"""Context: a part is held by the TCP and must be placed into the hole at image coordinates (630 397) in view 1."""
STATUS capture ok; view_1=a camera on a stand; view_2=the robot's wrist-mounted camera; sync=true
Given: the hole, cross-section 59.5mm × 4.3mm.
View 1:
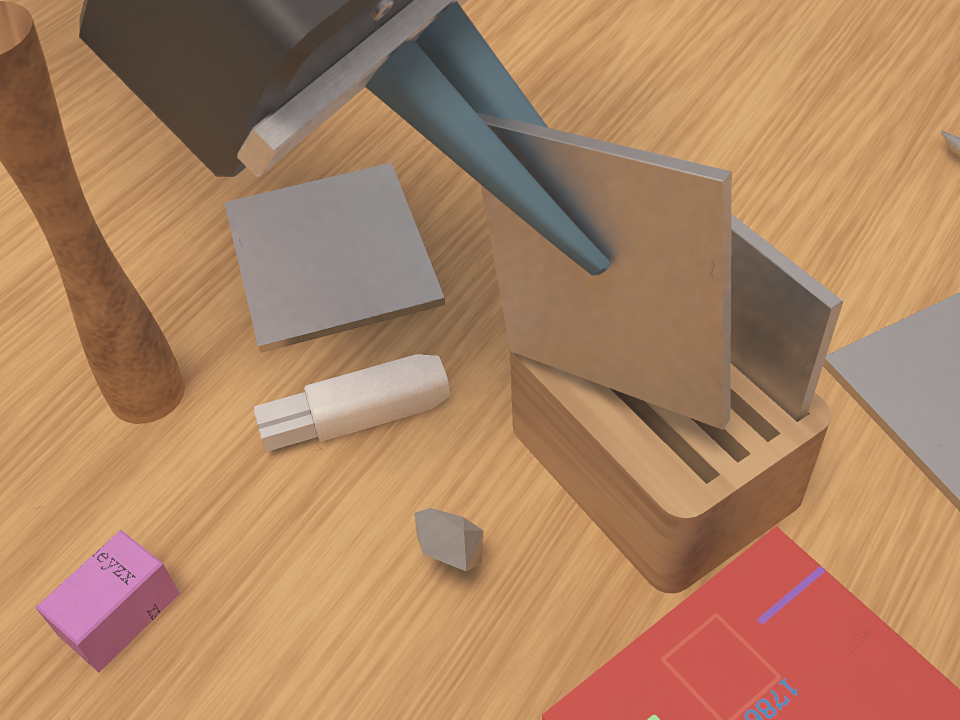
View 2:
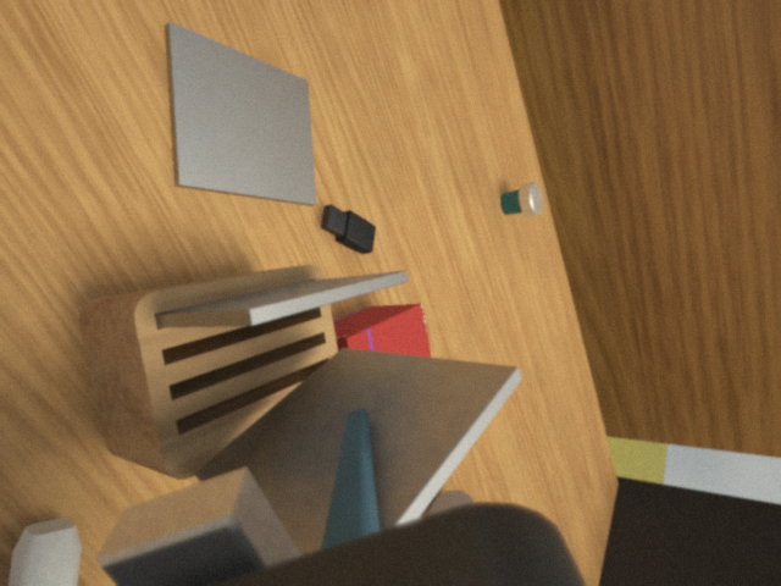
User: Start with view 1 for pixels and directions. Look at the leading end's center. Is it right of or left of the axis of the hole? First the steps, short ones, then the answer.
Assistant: Leading end at (614, 384), hole at (630, 397)
Gap along the axis ≈ 7.5 mm
Pushed straight in, it lands at (612, 402)
Its miss has a component of 16.9 px left
Scale that way ≈ 4.09 px/mm
Offset = 16.9 / 4.09 = 4.1 mm
=> left
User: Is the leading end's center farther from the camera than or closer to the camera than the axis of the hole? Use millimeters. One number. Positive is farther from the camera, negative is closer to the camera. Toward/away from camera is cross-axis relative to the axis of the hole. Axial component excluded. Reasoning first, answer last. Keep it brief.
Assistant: View 1: leading end at (614, 384), hole at (630, 397)
View 2: leading end at (279, 407), hole at (265, 390)
Let g be the gap along the axis, d the offset away from view 1's camera, and s the offset to the right in view 1
s ≈ -4.1 mm
In view 1 it looks 2.9 mm out along the axis: 0.61 g + 0.8 d + 0.01 s = 2.9
In view 2 it looks 5.0 mm out along the axis: 0.62 g - 0.74 d + 0.26 s = 5.0
Solving: g = 7.4 mm, d = -2.0 mm
=> -2.0
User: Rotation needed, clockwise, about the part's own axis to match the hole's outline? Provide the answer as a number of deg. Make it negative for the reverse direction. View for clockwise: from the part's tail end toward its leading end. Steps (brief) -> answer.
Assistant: Across its leading end, its midline runs from (514, 347) to (726, 425)
Matched to the hole, that would run from (541, 325) to (698, 451)
So it's rolled about 20° counterclockwise
=> 20
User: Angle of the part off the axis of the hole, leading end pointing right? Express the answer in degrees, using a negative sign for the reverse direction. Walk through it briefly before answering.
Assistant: Leading end at (614, 384)
50 mm back along its center line: (598, 215)
If it were straight, that would be at (626, 235)
The difference has a component of 30.2 px left
At about 4.84 px/mm, that's 30.2 / 4.84 = 6.2 mm
Its tail end leans asin(6.2 / 50) = 7° that way, so its leading end points right
=> 7
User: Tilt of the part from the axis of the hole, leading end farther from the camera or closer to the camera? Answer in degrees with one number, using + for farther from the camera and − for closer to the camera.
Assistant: -7
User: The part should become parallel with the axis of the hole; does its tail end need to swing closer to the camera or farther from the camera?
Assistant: closer
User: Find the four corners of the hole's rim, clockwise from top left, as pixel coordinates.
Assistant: (549, 329), (562, 321), (720, 474), (706, 484)
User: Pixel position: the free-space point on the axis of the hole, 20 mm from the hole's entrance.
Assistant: (635, 346)
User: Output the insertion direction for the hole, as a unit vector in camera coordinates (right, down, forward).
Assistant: [0.05, 0.63, 0.78]
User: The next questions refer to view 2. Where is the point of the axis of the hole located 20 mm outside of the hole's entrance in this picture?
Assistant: (308, 395)
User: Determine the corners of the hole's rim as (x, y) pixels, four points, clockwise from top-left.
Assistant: (175, 420), (328, 357), (330, 368), (178, 435)
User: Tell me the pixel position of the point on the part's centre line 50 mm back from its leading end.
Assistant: (390, 443)
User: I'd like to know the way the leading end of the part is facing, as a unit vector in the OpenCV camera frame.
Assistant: [-0.66, 0.03, 0.75]
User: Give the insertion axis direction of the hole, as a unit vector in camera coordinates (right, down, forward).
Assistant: [-0.78, 0.07, 0.63]
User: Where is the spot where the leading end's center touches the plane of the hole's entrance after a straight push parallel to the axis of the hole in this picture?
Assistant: (264, 405)
